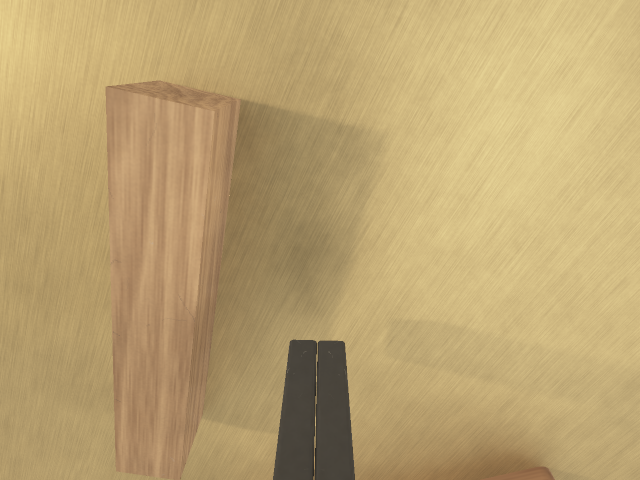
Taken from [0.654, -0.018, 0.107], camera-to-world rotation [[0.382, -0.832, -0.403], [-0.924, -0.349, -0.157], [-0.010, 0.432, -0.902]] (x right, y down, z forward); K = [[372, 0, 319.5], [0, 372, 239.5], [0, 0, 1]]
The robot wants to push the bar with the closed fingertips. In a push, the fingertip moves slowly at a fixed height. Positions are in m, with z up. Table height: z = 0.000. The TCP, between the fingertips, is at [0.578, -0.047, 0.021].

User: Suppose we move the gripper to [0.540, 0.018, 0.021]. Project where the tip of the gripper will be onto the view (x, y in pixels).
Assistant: [79, 382]

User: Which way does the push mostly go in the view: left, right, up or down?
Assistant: left

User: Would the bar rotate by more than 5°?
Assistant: Yes.
